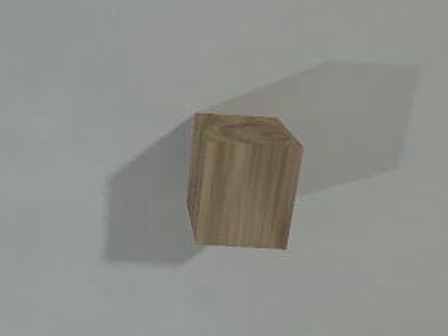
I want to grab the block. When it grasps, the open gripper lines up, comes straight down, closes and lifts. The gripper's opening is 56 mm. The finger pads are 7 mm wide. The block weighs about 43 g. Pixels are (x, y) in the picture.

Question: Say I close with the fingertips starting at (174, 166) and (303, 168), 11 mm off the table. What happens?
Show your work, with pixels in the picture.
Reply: Way in: clear.
The fingers overlap it by 36 mm from their tips.
Width at the pads: 36 mm
Once gripped, the pads press on it head-on.
Weight: about 43 g
Center of mass: (238, 177), 1 mm horizontally from the middle of where it's gripped
The pads can hold that.
Answer: It's held firmly, and lifts cleanly.
